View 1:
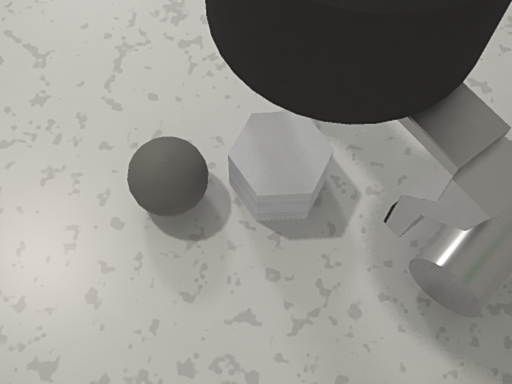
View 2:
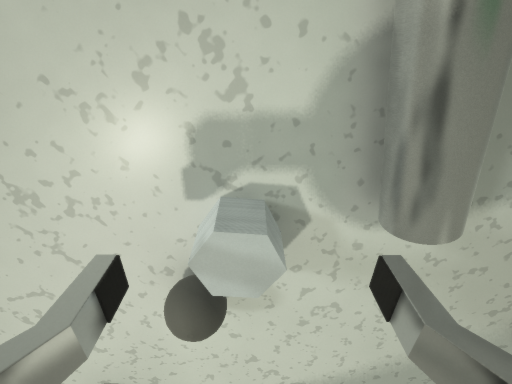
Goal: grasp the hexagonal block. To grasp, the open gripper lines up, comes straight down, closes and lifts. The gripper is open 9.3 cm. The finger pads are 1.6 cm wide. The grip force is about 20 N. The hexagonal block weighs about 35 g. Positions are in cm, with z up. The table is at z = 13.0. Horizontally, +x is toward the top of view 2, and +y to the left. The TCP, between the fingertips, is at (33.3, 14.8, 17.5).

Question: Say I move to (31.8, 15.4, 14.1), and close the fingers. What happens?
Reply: It's held firmly, and lifts cleanly.

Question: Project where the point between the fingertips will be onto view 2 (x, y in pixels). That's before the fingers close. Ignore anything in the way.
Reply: (238, 243)

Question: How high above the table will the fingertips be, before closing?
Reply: 1.1 cm

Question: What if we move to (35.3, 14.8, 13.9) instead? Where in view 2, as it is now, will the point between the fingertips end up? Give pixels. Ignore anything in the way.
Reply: (250, 179)

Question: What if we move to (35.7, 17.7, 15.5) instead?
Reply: (176, 189)

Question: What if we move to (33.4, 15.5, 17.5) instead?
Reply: (229, 268)

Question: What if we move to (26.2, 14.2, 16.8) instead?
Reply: (263, 358)

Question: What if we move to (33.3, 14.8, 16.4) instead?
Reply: (250, 250)
